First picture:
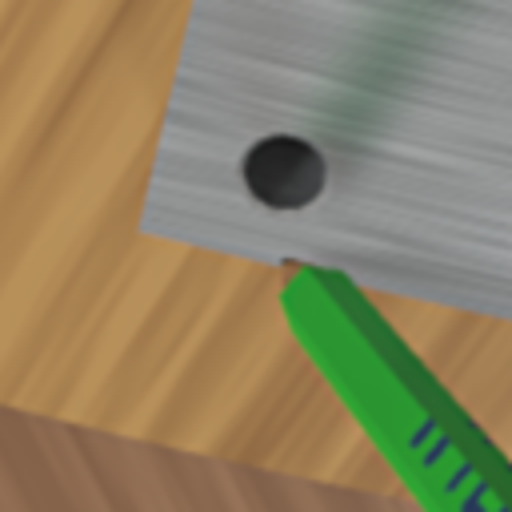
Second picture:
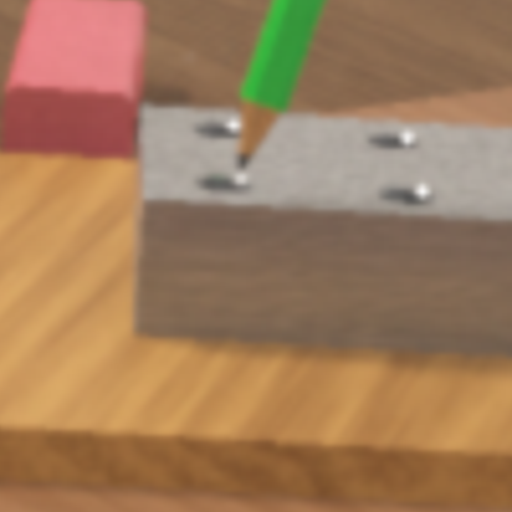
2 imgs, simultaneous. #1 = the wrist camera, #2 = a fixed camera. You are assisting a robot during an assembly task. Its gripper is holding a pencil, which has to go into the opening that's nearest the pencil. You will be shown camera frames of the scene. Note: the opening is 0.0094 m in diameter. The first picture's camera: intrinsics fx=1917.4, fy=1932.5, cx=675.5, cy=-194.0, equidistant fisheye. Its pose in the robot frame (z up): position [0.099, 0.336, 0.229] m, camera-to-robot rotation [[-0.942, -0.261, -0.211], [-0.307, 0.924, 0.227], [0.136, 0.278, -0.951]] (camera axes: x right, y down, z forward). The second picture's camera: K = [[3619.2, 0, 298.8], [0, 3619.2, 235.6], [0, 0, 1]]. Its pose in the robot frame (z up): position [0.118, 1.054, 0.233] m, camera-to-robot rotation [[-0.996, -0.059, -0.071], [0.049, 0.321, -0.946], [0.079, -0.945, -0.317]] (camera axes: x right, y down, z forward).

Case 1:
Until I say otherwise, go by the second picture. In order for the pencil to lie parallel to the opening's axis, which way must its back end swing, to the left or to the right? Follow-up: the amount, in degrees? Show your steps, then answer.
Leading end at [239, 171]
20 mm back along its center line: [276, 64]
If it were straight, that would be at [248, 63]
The difference has a component of 29.0 px to the right
At about 5.67 px/mm, that's 29.0 / 5.67 = 5.1 mm
Its back end leans asin(5.1 / 20) = 15° that way, so its leading end points to the left
So: 15 deg left
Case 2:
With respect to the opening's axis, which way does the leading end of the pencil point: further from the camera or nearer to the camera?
Nearer
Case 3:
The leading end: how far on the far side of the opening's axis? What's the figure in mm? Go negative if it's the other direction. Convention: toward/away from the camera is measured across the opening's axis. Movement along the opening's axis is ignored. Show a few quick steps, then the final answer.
The second picture: leading end at [239, 171], opening at [224, 183]
The first picture: leading end at [285, 260], opening at [284, 176]
Let g be the gap along the axis, d the offset away from the second picture's camera, and s the offset to the right in the second picture
s ≈ 2.6 mm
In the second picture it looks 2.3 mm out along the axis: 0.95 g + 0.3 d = 2.3
In the first picture it looks 9.3 mm out along the axis: 0.46 g - 0.87 d + 0.17 s = 9.3
Solving: g = 4.8 mm, d = -7.6 mm
So: -7.6
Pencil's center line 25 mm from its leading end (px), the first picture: [352, 345]
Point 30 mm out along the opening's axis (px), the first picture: [270, 315]
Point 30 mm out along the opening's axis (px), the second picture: [236, 22]
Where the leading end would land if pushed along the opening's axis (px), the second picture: [237, 197]
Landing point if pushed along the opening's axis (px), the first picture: [287, 239]
